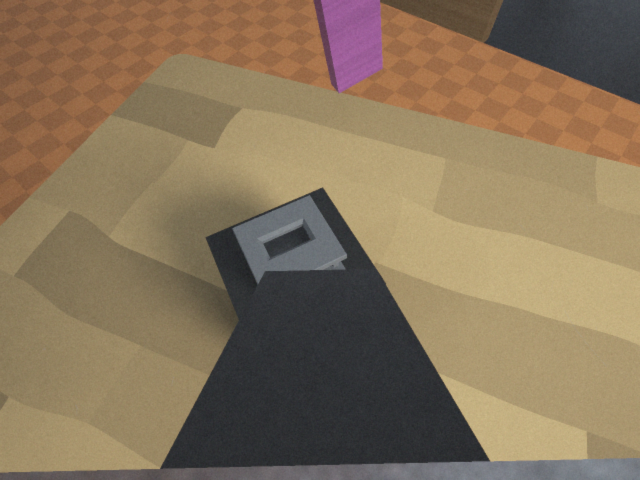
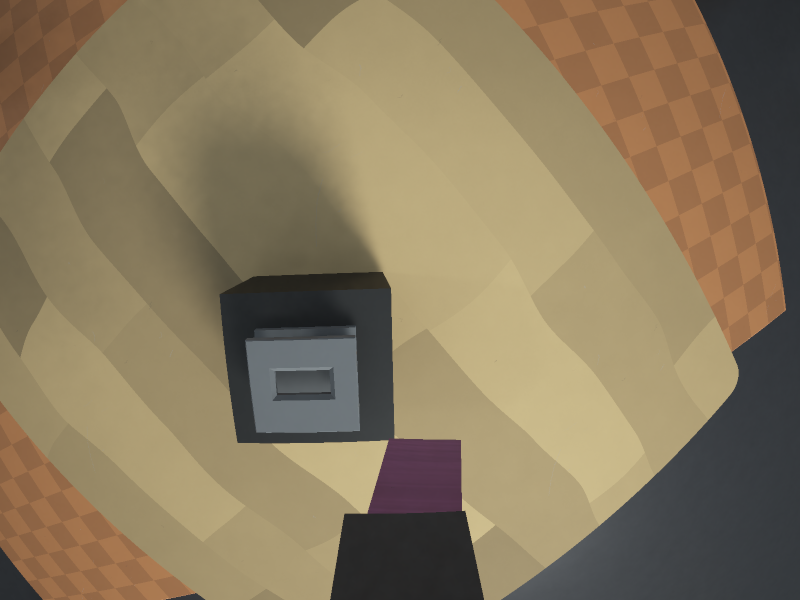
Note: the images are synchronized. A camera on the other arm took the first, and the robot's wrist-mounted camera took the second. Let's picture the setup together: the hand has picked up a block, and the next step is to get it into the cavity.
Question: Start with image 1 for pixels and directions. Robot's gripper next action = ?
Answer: Swing the block's tail end 10.1 deg right and 6.0 deg to the far side, pivoting on its tip. Shift the block 31.4 mm left and 22.2 mm to the near side. Then push it straight in.
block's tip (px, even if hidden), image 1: (356, 77)
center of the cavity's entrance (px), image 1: (286, 238)
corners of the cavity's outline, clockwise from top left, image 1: (261, 239), (302, 221), (311, 237), (269, 256)
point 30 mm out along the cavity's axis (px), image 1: (278, 202)
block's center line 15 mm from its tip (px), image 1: (351, 37)
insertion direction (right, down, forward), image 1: [0.02, 0.49, 0.87]
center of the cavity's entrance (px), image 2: (302, 384)
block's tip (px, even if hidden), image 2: (425, 447)
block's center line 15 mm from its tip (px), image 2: (420, 482)
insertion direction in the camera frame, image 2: [-0.09, -0.17, 0.98]
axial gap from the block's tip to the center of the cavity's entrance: 68.2 mm
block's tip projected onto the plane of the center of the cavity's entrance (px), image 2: (399, 363)
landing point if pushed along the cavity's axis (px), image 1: (347, 197)
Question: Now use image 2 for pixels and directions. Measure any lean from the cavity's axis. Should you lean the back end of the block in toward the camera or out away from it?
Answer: toward
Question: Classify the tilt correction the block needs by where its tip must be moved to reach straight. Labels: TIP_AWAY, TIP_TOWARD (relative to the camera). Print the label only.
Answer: TIP_AWAY
